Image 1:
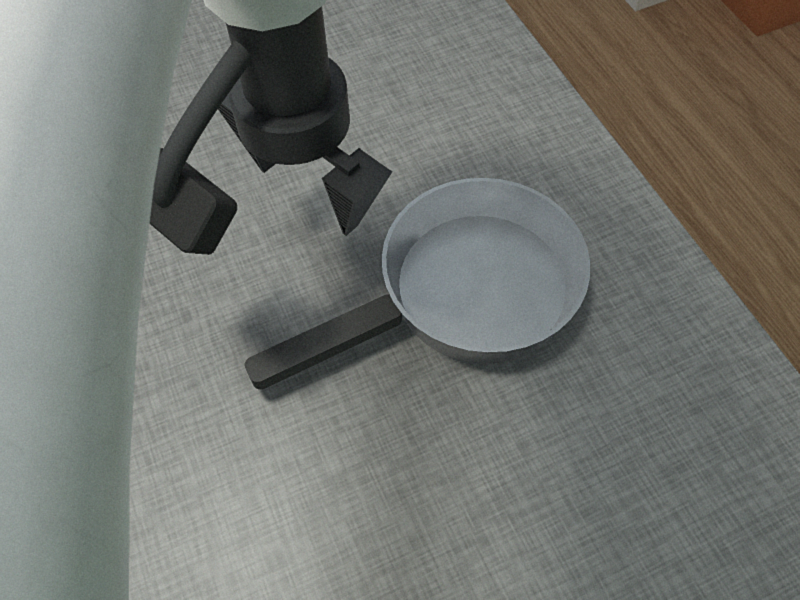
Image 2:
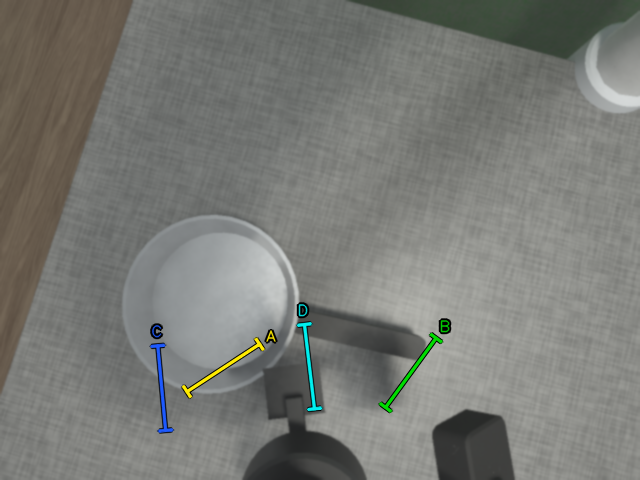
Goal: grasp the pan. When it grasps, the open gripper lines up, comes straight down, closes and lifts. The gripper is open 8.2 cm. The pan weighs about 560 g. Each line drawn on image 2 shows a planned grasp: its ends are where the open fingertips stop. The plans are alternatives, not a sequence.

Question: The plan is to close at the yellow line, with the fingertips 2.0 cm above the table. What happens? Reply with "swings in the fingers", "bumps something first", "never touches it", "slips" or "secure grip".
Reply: swings in the fingers

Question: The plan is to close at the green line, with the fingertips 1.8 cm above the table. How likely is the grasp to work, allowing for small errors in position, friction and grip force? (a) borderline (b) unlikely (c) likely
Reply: b
